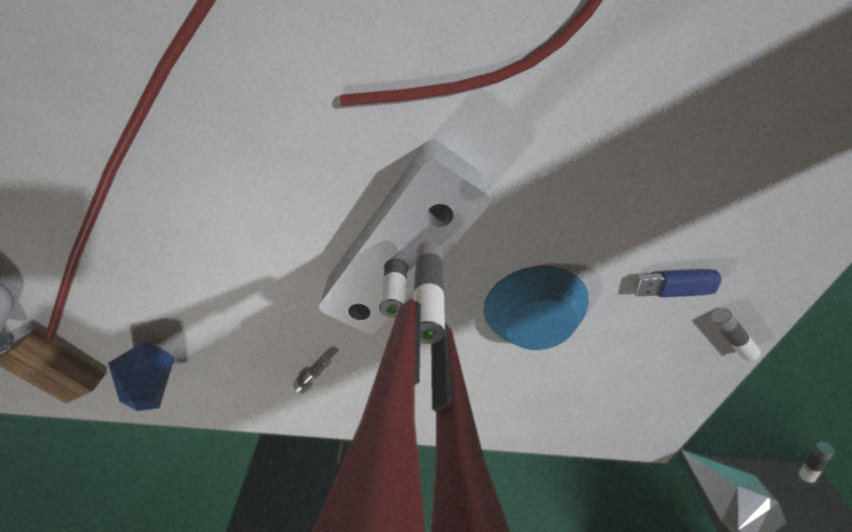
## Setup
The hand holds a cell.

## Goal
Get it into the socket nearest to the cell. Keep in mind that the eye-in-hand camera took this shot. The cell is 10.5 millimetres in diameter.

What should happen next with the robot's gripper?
Shift the cell 5 mm right and 5 mm towards the camera. Then guide it straight in.
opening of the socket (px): (440, 215)
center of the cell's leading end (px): (429, 251)
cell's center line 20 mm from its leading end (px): (428, 284)
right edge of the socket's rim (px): (453, 215)
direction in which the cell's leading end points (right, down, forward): [0.02, -0.61, 0.79]
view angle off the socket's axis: 30 degrees
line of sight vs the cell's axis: 36 degrees
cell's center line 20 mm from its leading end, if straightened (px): (429, 283)
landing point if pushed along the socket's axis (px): (429, 226)
